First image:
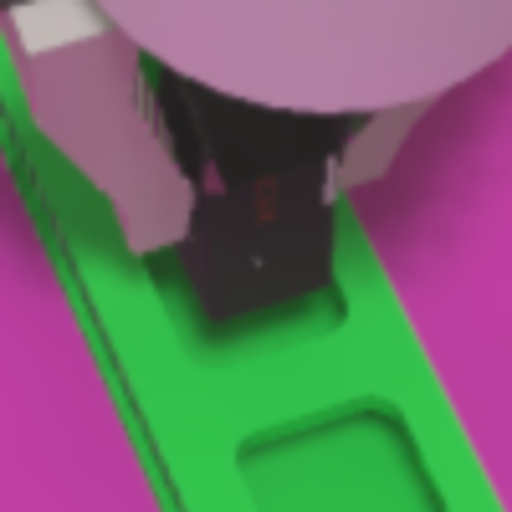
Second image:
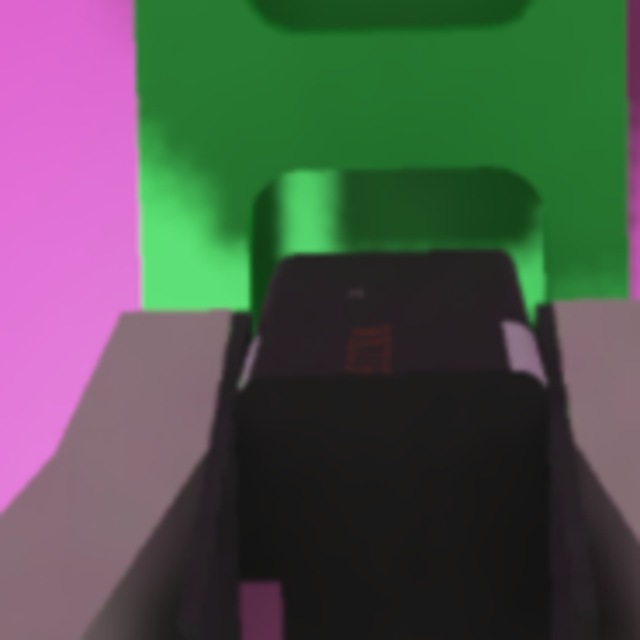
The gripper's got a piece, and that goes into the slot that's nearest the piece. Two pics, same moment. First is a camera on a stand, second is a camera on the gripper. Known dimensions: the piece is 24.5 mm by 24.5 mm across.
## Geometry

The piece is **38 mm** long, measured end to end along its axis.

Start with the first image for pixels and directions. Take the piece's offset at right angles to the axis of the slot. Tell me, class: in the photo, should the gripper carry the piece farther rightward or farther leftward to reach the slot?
It should carry it farther leftward.
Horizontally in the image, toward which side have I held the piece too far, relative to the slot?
The right.
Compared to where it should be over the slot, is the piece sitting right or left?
right
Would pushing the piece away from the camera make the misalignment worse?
No
